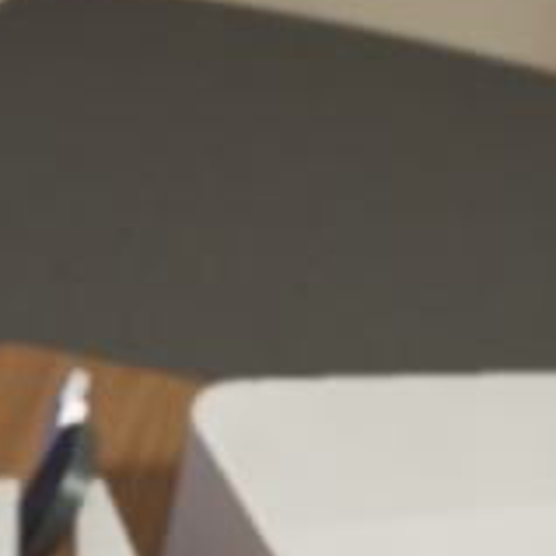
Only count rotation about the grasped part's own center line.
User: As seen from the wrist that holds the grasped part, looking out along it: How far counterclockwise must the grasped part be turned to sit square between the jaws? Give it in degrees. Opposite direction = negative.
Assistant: 28
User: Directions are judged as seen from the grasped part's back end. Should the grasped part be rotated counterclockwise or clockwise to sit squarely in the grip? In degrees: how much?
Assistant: Counterclockwise, 28 degrees
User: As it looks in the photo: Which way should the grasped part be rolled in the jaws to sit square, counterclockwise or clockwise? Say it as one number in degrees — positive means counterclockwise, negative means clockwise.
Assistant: 28
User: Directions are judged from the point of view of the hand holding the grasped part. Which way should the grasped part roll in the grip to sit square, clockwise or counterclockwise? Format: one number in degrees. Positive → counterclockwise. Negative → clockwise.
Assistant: 28
